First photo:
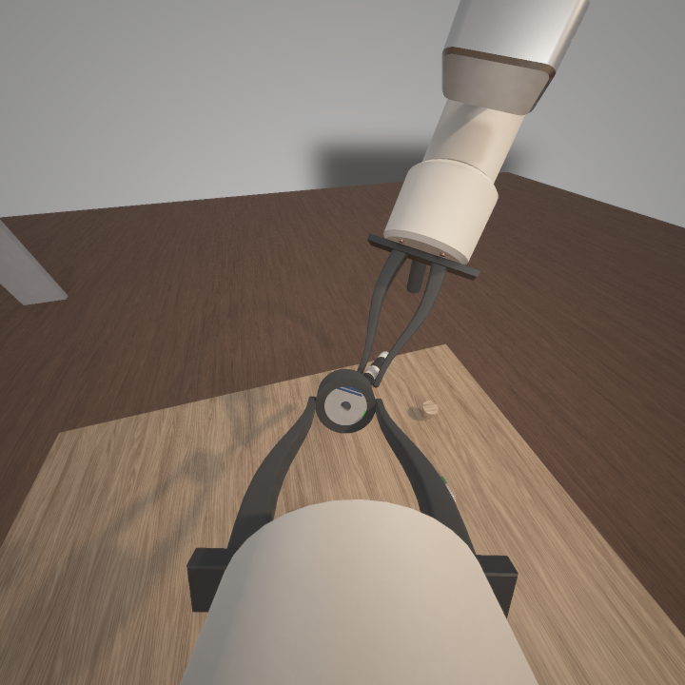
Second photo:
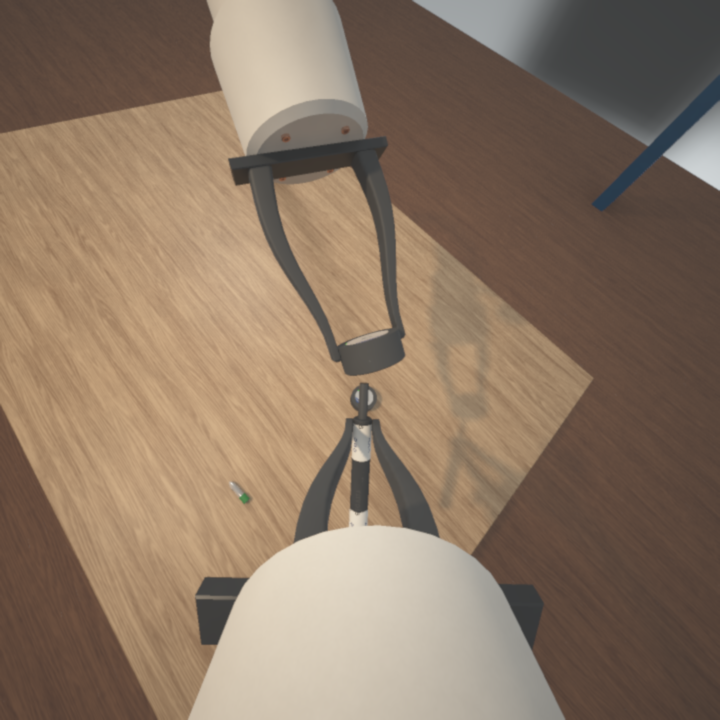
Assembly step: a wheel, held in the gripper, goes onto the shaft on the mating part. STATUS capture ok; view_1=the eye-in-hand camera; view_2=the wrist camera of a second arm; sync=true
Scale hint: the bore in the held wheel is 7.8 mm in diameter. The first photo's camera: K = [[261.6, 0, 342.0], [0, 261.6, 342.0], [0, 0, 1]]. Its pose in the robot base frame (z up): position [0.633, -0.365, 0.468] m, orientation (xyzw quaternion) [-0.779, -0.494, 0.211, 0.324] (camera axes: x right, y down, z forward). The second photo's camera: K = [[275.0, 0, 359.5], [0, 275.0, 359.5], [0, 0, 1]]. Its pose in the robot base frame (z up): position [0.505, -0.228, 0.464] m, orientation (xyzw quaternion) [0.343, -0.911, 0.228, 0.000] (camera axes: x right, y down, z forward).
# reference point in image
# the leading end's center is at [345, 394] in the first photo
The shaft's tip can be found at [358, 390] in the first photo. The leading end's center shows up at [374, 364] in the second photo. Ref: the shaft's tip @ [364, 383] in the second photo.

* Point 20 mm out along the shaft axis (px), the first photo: [351, 399]
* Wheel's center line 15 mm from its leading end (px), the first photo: [345, 403]
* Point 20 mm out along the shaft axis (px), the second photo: [365, 354]
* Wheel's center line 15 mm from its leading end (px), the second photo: [368, 343]
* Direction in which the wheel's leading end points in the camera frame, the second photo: [0.29, 0.94, 0.20]
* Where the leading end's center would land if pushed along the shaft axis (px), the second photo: [374, 383]
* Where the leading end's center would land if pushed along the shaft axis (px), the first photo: [350, 388]

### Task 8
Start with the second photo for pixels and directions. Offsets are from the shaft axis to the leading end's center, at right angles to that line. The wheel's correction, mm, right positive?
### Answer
-7 mm

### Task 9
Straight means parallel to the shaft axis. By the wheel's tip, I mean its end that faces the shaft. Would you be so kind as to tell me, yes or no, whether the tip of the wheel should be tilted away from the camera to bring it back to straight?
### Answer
No

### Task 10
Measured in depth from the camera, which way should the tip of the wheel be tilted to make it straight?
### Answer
Toward the camera

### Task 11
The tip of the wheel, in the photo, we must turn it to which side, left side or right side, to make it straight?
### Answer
left

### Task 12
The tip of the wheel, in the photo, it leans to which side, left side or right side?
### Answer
right

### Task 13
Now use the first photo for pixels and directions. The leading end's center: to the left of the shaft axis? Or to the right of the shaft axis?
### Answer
Left
